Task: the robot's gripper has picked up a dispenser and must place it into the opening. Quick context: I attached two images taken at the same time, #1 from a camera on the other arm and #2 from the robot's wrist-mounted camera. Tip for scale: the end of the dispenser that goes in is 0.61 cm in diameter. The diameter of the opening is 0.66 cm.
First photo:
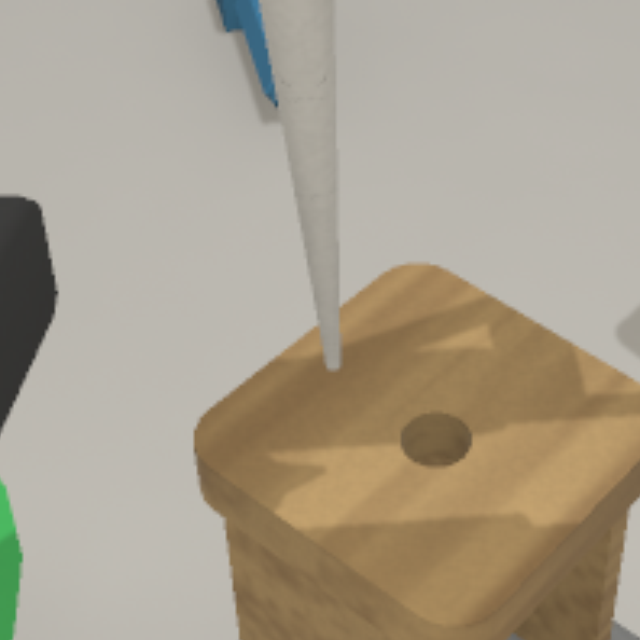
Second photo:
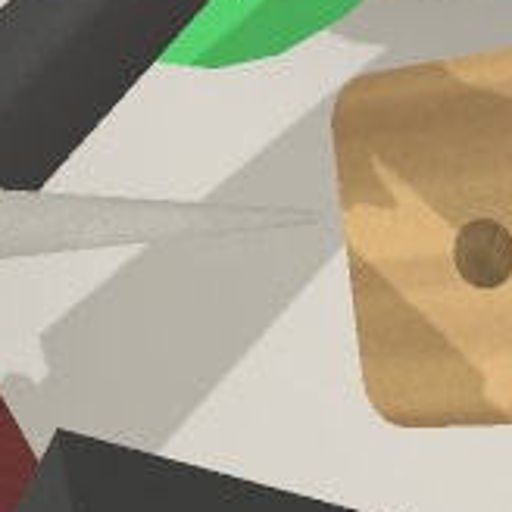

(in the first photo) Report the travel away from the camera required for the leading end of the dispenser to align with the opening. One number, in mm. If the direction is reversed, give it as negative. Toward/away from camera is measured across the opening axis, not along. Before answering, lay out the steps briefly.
The first photo: leading end at (333, 365), opening at (436, 439)
The second photo: leading end at (321, 216), opening at (484, 253)
Let g be the gap along the axis, d the offset away from the first photo's camera, and s the offset to the right in the first photo
s ≈ -8.8 mm
In the first photo it looks 6.2 mm out along the axis: 0.65 g + 0.76 d + 0.04 s = 6.2
In the second photo it looks 13.6 mm out along the axis: 0.57 g - 0.61 d - 0.55 s = 13.6
Solving: g = 12.8 mm, d = -2.4 mm
Answer: +2.4
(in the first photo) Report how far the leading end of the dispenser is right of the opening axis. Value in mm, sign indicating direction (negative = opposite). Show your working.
Leading end at (333, 365), opening at (436, 439)
Gap along the axis ≈ 12.8 mm
Pushed straight in, it lands at (338, 462)
Its miss has a component of 98.1 px left
Scale that way ≈ 11.09 px/mm
Offset = 98.1 / 11.09 = 8.8 mm
Answer: -8.8
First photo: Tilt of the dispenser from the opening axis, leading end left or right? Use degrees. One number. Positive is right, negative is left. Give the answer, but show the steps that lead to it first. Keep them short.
Leading end at (333, 365)
30 mm back along its center line: (304, 72)
If it were straight, that would be at (318, 78)
The difference has a component of 14.9 px left
At about 14.11 px/mm, that's 14.9 / 14.11 = 1.1 mm
Its rear end leans asin(1.1 / 30) = 2° that way, so its leading end points right
Answer: +2
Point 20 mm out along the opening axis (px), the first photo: (438, 282)
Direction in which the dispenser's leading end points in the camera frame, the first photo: [-0.02, 0.75, 0.66]
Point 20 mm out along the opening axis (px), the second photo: (347, 269)
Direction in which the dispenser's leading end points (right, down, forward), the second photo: [0.79, 0.00, 0.61]
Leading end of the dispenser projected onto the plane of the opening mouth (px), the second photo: (407, 209)
